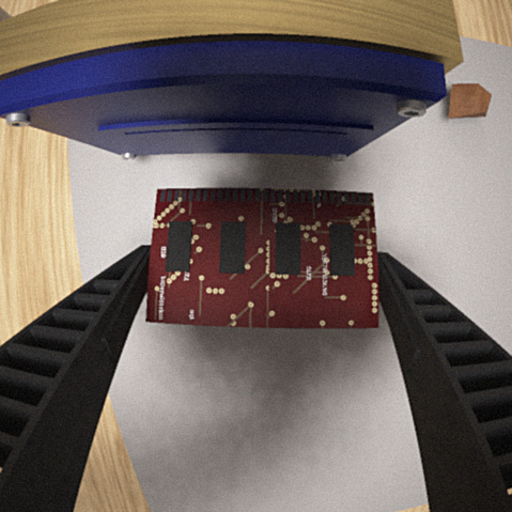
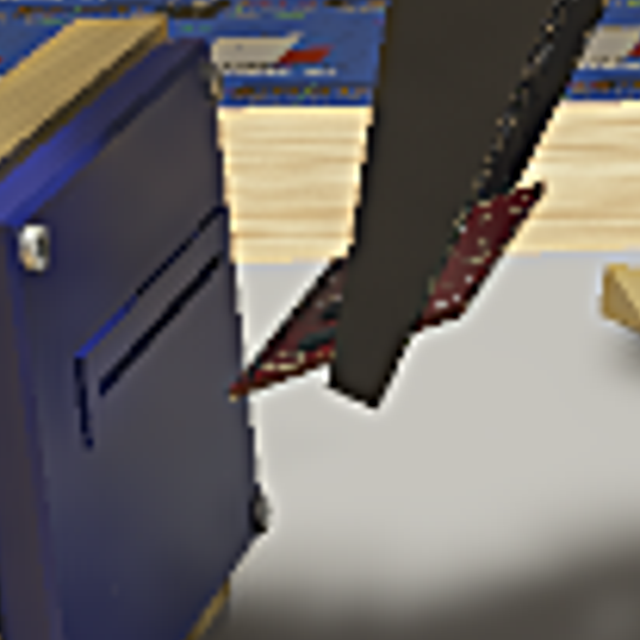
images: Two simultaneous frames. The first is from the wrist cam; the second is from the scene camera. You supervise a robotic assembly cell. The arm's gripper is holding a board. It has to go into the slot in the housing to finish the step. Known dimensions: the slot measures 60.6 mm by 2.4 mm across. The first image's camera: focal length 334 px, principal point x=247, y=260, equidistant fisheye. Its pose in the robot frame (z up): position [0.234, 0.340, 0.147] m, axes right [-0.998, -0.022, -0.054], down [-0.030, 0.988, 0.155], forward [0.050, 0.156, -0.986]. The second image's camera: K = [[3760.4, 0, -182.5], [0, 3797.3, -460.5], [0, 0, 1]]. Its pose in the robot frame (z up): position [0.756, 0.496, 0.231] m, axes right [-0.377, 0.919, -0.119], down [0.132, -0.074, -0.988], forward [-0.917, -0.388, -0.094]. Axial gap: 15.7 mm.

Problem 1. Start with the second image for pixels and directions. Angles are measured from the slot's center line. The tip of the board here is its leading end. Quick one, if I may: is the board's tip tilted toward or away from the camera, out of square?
Away

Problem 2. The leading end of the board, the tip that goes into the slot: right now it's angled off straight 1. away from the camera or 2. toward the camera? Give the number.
1

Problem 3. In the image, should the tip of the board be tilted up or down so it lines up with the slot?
up

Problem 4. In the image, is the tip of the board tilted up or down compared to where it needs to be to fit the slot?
down

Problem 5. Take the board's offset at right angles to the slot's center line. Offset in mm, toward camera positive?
-9.5 mm

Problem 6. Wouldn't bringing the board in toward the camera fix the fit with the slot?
Yes
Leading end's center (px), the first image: x=265, y=188
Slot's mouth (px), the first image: x=232, y=129
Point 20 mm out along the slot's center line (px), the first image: x=230, y=204
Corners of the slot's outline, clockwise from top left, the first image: x=124, y=132, x=347, y=132, x=345, y=134, x=127, y=134
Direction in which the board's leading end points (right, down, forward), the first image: [0.03, -0.98, 0.19]
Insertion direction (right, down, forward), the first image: [0.02, -0.99, -0.16]
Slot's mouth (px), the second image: x=162, y=321
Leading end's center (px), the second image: x=283, y=327
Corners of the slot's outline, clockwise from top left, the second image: x=218, y=251, x=220, y=266, x=100, y=399, x=99, y=382
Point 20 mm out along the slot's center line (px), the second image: x=293, y=322
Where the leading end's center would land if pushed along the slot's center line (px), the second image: x=182, y=326
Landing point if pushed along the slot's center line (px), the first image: x=266, y=132

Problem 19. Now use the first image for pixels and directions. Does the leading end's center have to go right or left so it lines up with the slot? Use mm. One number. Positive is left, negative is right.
+9.0

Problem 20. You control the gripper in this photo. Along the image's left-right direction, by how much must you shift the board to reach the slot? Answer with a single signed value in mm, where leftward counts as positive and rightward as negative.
+9.0 mm
